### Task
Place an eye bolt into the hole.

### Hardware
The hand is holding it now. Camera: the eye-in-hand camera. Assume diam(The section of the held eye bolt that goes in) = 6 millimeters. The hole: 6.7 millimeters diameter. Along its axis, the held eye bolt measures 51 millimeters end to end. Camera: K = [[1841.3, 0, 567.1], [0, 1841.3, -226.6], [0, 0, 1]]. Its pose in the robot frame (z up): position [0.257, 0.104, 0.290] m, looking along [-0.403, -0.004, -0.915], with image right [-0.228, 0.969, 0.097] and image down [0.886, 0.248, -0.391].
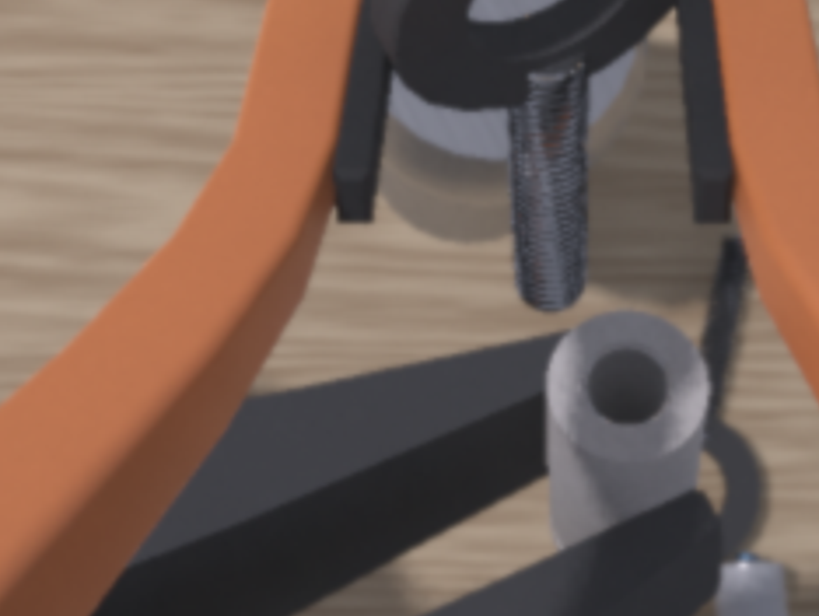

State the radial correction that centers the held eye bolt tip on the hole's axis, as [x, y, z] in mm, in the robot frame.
[2.3, 6.8, 2.1]
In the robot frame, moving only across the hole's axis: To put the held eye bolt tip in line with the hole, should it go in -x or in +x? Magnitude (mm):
+x, 2 mm
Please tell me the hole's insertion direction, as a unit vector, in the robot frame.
[0.34, 0.17, -0.93]
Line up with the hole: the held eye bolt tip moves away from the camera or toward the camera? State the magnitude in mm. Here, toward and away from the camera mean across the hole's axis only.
toward, 4 mm
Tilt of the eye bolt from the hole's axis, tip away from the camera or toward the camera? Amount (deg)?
0.0°
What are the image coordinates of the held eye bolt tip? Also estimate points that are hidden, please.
(550,281)
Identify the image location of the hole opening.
(627,383)
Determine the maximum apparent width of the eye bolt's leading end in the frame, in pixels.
72 px
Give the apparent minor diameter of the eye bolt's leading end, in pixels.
65 px
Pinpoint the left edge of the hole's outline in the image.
(587,382)
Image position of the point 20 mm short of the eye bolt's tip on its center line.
(547,140)
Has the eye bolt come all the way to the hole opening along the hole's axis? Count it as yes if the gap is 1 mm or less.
no
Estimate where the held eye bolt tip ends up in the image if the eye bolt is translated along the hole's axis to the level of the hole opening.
(551,337)
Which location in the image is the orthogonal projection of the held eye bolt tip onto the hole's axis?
(630,328)
